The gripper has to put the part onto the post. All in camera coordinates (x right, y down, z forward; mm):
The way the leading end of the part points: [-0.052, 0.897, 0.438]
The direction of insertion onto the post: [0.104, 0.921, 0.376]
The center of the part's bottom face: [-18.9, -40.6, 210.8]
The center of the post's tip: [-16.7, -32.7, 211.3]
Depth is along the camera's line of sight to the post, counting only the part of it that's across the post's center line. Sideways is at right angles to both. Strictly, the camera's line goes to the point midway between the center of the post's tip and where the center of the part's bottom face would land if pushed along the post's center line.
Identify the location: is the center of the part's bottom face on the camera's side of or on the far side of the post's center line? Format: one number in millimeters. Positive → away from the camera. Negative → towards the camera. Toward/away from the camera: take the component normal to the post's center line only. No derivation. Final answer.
2.7

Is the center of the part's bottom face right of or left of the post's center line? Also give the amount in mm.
left, 1.1 mm

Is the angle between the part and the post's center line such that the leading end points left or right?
left

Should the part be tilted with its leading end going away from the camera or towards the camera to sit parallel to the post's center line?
towards
